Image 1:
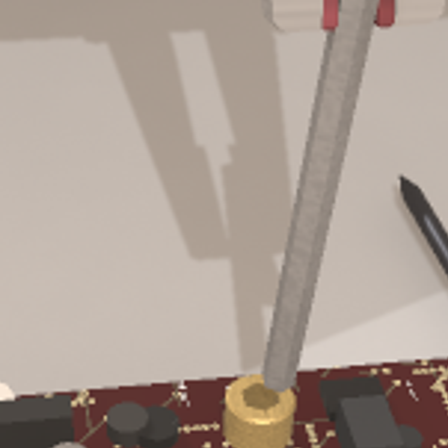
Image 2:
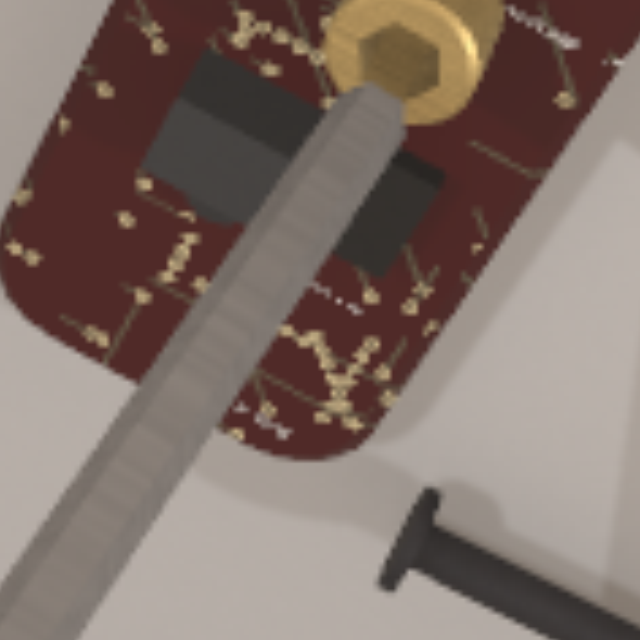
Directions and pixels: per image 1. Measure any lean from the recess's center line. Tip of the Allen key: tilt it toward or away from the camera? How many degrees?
Toward, 4°
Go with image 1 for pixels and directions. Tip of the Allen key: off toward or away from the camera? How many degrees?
Away, 4°
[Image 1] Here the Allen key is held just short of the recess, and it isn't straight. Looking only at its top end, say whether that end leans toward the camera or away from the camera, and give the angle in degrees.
Toward the camera, 4°
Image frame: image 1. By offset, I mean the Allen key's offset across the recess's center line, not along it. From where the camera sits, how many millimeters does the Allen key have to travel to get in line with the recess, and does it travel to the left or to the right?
2 mm, to the left
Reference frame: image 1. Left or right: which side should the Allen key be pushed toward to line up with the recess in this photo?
left
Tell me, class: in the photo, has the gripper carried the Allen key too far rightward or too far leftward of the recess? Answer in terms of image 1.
It has carried it too far rightward.
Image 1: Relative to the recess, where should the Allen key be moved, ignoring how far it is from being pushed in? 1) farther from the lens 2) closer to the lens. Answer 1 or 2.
2
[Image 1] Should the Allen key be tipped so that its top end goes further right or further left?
left
